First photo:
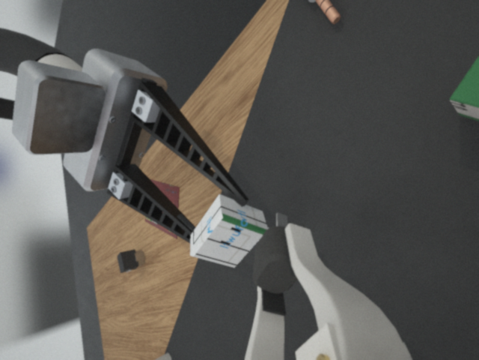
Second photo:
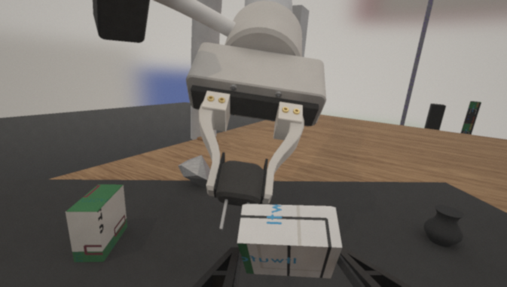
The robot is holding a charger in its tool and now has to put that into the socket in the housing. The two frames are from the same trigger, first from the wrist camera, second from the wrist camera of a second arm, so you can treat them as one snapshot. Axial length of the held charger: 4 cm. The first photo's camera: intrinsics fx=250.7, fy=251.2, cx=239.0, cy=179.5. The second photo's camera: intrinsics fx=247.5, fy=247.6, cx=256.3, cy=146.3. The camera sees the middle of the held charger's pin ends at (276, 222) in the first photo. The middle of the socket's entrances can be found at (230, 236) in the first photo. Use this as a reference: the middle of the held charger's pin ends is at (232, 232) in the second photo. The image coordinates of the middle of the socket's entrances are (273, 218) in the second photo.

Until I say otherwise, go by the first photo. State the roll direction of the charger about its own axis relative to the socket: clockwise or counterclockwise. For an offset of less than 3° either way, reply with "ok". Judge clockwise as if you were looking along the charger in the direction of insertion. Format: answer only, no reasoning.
counterclockwise
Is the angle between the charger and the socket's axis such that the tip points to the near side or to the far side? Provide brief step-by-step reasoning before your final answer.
If it were straight, the charger would be seen about 48° from end-on
It's seen about 40° from end-on
Its rear end leans 48 - 40 = 8° to the near side, so its tip points to the far side
Answer: far side
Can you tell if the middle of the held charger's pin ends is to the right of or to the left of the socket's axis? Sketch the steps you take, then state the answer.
Tip at (276, 222), socket at (230, 236)
Gap along the axis ≈ 1.4 mm
Pushed straight in, it lands at (276, 220)
Its miss has a component of 48.2 px right
Scale that way ≈ 1.64 px/mm
Offset = 48.2 / 1.64 = 29.4 mm
Answer: right
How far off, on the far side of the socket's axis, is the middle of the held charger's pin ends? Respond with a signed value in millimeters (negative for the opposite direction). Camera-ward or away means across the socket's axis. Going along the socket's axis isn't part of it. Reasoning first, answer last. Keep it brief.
The first photo: tip at (276, 222), socket at (230, 236)
The second photo: tip at (232, 232), socket at (273, 218)
Let g be the gap along the axis, d the offset away from the first photo's camera, and s the offset to the right in the first photo
s ≈ 29.5 mm
In the first photo it looks -4.0 mm out along the axis: 0.75 g + 0.66 d - 0.08 s = -4.0
In the second photo it looks -8.4 mm out along the axis: 0.87 g - 0.32 d - 0.37 s = -8.4
Solving: g = 1.4 mm, d = -4.1 mm
Answer: -4.1
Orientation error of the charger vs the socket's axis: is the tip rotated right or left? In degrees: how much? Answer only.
14° right
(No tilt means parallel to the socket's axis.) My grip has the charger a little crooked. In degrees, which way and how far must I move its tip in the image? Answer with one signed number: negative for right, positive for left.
14°
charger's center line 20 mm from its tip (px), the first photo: (277, 246)
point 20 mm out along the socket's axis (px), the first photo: (234, 263)
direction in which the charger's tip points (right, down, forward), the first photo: [0.12, -0.51, 0.85]
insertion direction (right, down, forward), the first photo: [-0.14, -0.57, 0.81]
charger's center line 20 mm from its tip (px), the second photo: (238, 197)
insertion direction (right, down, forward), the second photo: [-0.08, 0.70, -0.71]
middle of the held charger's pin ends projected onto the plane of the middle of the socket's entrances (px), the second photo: (232, 234)
